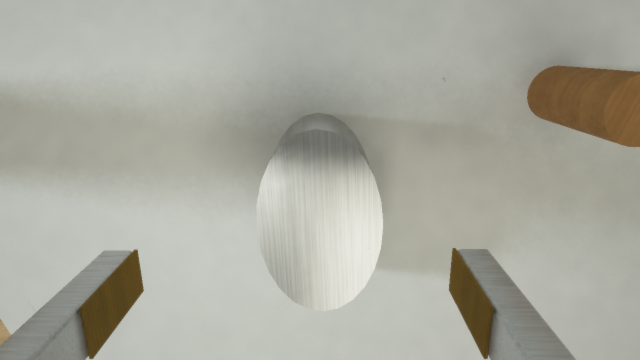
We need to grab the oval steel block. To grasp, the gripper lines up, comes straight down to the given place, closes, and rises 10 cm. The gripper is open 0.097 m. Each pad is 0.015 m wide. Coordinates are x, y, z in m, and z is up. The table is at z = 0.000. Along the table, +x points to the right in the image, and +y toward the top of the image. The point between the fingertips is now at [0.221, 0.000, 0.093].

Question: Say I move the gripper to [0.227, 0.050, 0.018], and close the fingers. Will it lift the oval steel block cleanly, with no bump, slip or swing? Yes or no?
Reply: No

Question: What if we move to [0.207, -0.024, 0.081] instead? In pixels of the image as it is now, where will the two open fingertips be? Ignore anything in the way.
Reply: [124, 313] and [394, 313]

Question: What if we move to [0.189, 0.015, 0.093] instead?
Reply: [30, 224] and [348, 223]
